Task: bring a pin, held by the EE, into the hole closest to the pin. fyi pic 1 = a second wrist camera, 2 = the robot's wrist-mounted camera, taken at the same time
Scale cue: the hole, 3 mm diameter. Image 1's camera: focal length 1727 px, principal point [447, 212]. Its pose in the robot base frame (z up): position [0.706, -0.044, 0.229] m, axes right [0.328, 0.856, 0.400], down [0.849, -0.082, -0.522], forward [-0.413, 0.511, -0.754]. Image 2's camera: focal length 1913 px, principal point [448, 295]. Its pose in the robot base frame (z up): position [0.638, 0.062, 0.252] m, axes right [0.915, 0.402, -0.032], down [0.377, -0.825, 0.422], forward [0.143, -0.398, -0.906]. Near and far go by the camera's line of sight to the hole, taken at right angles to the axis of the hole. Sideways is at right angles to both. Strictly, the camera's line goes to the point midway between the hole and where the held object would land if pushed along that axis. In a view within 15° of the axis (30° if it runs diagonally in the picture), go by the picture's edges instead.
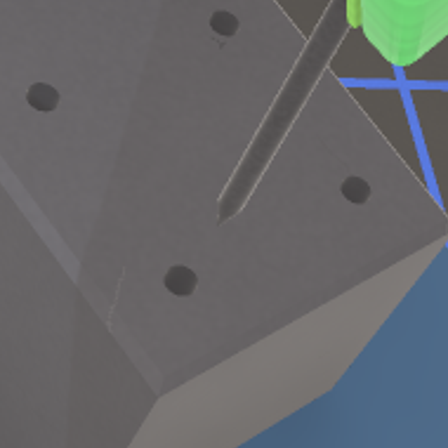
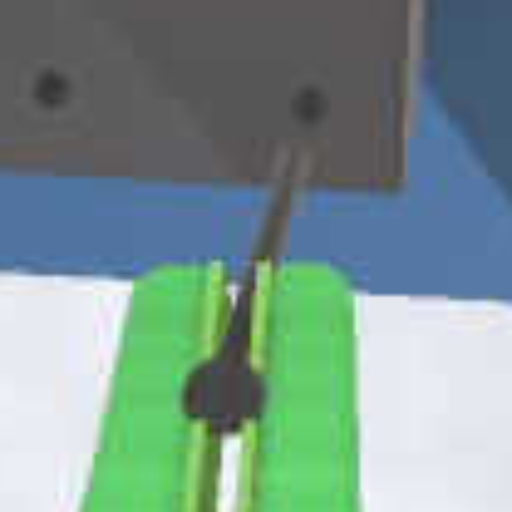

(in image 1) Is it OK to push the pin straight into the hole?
Yes. It's lined up and straight, so slide it straight in.
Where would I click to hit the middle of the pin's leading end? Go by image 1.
[218, 223]
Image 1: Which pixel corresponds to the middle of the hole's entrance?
[180, 280]
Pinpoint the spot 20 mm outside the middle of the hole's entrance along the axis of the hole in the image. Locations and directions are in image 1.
[257, 148]
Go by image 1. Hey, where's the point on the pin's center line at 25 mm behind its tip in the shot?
[328, 34]
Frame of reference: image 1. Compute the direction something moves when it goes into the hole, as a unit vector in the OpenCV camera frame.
[-0.40, 0.52, 0.75]
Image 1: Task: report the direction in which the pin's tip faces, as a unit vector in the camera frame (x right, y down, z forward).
[-0.40, 0.52, 0.75]
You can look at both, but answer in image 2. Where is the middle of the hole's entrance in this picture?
[308, 105]
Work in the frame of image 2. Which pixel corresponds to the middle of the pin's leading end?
[299, 141]
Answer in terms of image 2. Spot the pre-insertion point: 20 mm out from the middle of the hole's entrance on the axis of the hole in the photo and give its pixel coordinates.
[280, 200]
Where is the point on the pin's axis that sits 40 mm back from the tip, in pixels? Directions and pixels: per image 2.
[224, 393]
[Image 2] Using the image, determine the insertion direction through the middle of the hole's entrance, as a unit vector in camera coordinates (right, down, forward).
[0.03, -0.42, 0.91]
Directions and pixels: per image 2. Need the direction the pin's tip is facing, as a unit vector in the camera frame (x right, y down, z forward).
[0.03, -0.42, 0.91]
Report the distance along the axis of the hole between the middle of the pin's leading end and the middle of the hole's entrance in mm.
9.2 mm
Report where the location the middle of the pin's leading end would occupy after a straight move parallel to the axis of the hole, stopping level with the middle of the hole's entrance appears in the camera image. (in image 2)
[311, 100]
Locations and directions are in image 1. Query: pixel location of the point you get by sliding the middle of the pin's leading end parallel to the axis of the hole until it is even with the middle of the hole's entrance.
[186, 280]
